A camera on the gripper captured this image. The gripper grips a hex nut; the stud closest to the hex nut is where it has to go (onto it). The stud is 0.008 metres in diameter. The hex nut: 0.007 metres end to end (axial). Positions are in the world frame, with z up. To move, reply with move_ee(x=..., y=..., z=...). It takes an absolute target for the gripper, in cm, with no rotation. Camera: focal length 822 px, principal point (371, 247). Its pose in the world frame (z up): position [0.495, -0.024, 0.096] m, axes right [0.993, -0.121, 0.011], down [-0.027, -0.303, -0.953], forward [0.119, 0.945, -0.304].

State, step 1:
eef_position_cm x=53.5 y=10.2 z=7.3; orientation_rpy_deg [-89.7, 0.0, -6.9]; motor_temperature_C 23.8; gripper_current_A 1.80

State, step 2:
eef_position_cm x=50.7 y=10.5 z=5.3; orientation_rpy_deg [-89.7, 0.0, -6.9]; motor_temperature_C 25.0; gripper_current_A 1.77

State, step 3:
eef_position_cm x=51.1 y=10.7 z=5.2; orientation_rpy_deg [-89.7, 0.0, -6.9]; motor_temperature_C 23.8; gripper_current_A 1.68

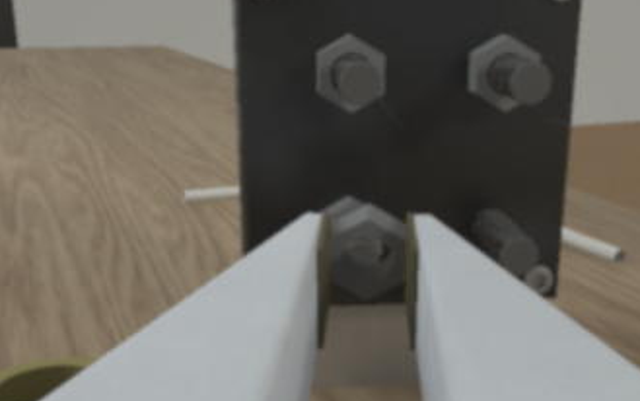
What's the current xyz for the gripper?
x=51.1 y=10.7 z=5.2
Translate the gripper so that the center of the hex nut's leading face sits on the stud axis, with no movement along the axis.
move_ee(x=51.1, y=10.7, z=4.4)
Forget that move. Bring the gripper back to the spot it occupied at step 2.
move_ee(x=50.7, y=10.5, z=5.3)
